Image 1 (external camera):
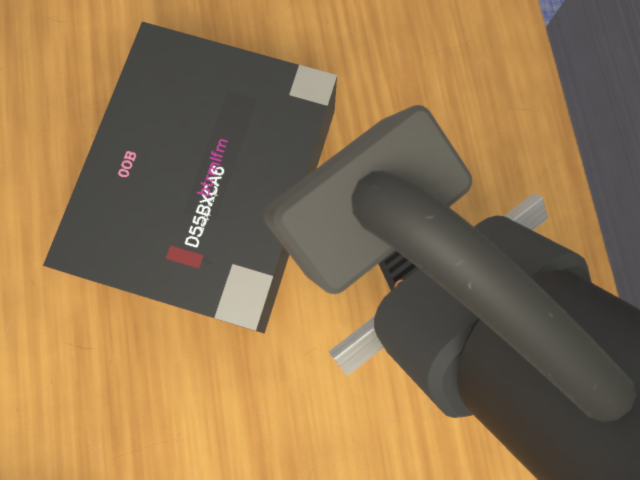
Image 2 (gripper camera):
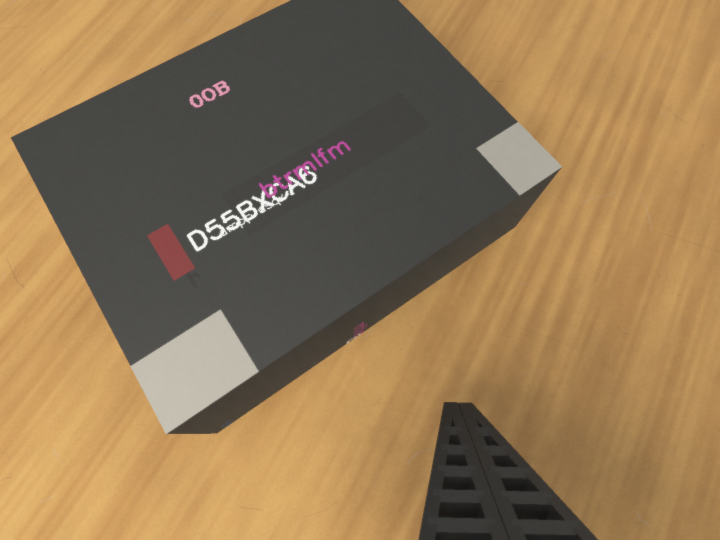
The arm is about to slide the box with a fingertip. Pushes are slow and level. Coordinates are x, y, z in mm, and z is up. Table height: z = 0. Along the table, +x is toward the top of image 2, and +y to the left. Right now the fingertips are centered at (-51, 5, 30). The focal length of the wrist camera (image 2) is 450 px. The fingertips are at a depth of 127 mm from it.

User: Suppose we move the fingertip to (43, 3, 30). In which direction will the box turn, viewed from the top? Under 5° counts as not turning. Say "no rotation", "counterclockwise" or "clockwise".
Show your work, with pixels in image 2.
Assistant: The push goes from (457, 408) to (443, 129).
In image 2, it goes mostly up.
The center of mass is at (293, 187). Projected to the push's height, it's at (290, 175).
The push's line passes right of the center of mass.
Pushing up, right of the center of mass, turns it counterclockwise.
Answer: counterclockwise

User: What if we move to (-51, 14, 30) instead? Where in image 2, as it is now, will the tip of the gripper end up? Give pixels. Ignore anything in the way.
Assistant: (422, 408)

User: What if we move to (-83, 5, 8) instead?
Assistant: (449, 521)

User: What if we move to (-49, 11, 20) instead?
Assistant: (430, 403)

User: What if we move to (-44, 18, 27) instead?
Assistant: (407, 382)

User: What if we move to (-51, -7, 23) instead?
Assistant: (491, 409)
